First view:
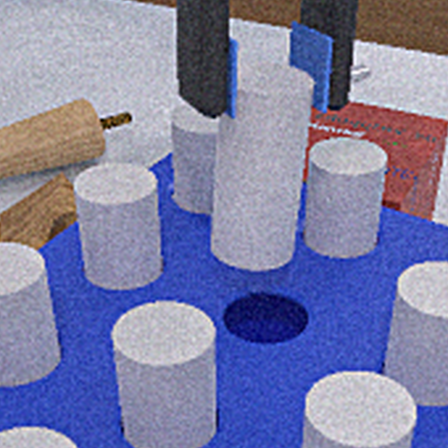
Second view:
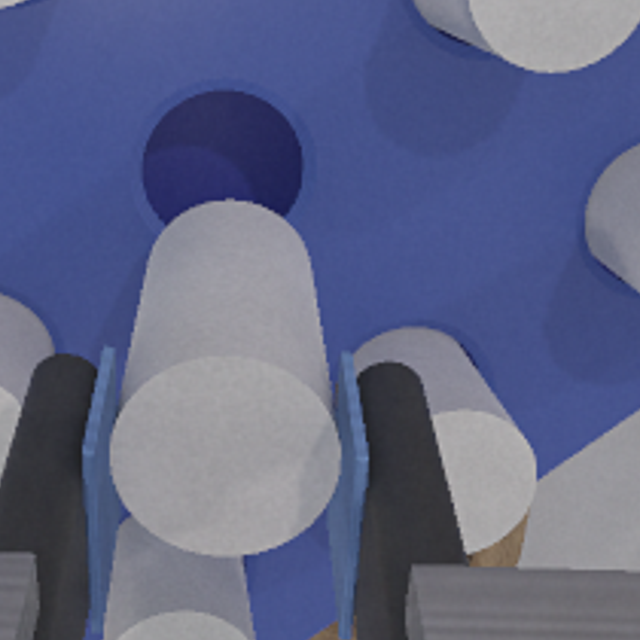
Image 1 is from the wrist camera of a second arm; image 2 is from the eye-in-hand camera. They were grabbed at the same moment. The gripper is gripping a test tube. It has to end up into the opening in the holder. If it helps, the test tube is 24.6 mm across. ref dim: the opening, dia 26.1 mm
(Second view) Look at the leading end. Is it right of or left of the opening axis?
Left

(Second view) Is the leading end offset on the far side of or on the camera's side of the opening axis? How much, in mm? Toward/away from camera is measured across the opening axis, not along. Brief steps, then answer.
The second view: leading end at (229, 275), opening at (223, 172)
The first view: leading end at (251, 251), opening at (265, 313)
Let g be the gap along the axis, d the offset away from the second view's camera, and s the offset to the right in the second view
s ≈ -3.4 mm
In the second view it looks 15.0 mm out along the axis: 0.26 g + 0.96 d + 0.04 s = 15.0
In the first view it looks 18.2 mm out along the axis: 0.8 g + 0.47 d - 0.38 s = 18.2
Solving: g = 14.1 mm, d = 11.9 mm
Answer: 11.9 mm to the far side

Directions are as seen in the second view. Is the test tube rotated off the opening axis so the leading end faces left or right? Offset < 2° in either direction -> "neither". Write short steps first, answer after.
Leading end at (229, 275)
50 mm back along its center line: (225, 452)
If it were straight, that would be at (268, 434)
The difference has a component of 46.6 px left
At about 9.33 px/mm, that's 46.6 / 9.33 = 5.0 mm
Its rear end leans asin(5.0 / 50) = 6° that way, so its leading end points right
Answer: Right
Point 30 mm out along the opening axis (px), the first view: (268, 226)
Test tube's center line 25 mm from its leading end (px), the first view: (259, 172)
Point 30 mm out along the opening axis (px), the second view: (241, 228)
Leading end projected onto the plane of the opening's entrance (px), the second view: (222, 246)
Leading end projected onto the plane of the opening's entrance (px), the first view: (251, 290)
